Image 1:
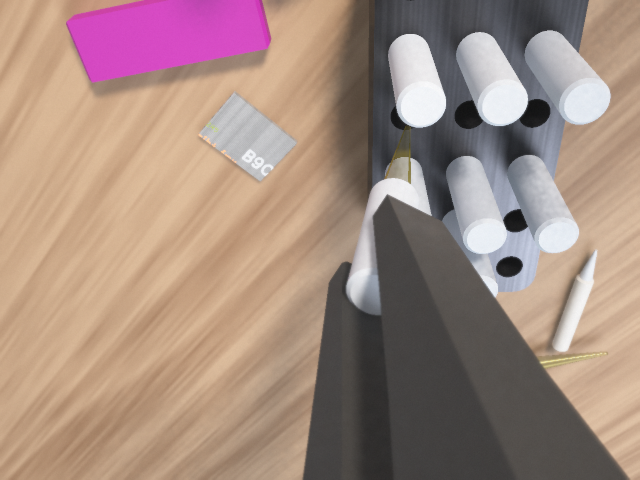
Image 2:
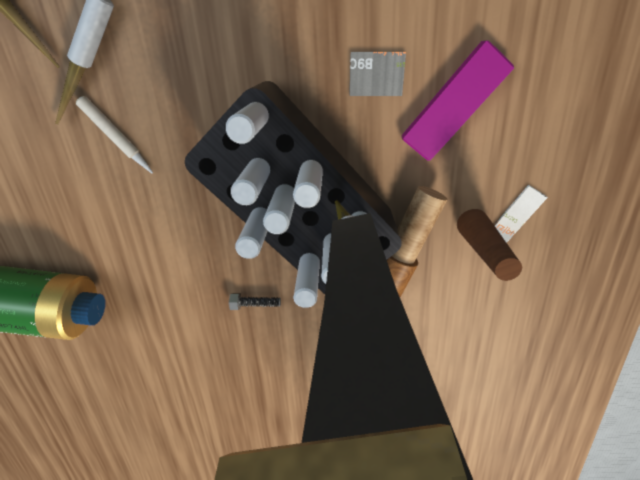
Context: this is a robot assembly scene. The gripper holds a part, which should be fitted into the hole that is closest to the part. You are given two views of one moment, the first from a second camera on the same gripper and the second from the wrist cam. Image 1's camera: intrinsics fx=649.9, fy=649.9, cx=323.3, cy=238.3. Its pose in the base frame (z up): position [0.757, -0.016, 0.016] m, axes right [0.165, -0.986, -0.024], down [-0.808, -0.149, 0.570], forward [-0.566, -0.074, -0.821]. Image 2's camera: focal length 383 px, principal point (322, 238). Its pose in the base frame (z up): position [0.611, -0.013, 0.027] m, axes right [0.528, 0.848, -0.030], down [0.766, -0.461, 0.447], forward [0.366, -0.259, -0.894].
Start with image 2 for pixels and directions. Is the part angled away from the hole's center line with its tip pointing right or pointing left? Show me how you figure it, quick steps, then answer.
Tip at (336, 202)
20 mm back along its center line: (342, 212)
If it were straight, that would be at (336, 216)
The difference has a component of 5.2 px right
At about 2.02 px/mm, that's 5.2 / 2.02 = 2.6 mm
Its rear end leans asin(2.6 / 20) = 7° that way, so its tip points left
So: left
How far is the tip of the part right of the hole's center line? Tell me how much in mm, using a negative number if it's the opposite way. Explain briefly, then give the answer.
Tip at (336, 202), hole at (336, 196)
Gap along the axis ≈ 9.0 mm
Pushed straight in, it lands at (336, 196)
Its miss has a component of 0.3 px right
Scale that way ≈ 1.77 px/mm
Offset = 0.3 / 1.77 = 0.2 mm
So: 0.2
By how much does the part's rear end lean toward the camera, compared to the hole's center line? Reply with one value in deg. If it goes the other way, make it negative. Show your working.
Tip at (336, 202)
20 mm back along its center line: (342, 212)
If it were straight, that would be at (336, 216)
The difference has a component of 3.5 px toward the camera
At about 1.86 px/mm, that's 3.5 / 1.86 = 1.9 mm
Its rear end leans asin(1.9 / 20) = 5° that way, so its tip points away from the camera
So: 5
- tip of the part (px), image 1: (407, 127)
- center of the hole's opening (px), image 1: (405, 116)
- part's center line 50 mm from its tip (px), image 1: (391, 212)
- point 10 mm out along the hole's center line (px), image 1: (408, 129)
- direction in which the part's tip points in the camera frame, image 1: [0.18, -0.55, 0.81]
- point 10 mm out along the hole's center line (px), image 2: (336, 202)
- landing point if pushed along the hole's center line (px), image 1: (405, 115)
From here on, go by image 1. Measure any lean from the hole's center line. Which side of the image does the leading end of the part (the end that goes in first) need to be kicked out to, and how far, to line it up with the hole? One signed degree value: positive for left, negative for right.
9°
